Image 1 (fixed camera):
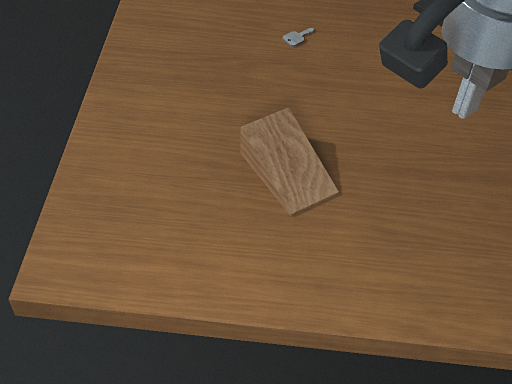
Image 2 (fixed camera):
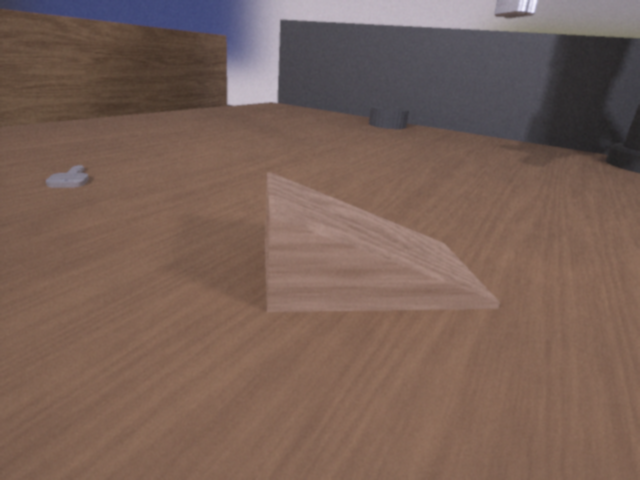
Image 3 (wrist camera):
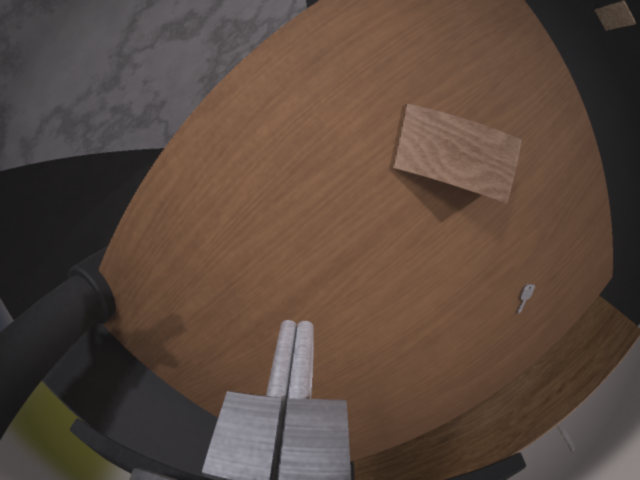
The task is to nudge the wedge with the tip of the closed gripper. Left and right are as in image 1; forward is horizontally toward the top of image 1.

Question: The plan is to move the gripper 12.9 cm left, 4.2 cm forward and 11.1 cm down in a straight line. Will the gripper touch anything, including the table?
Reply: Yes
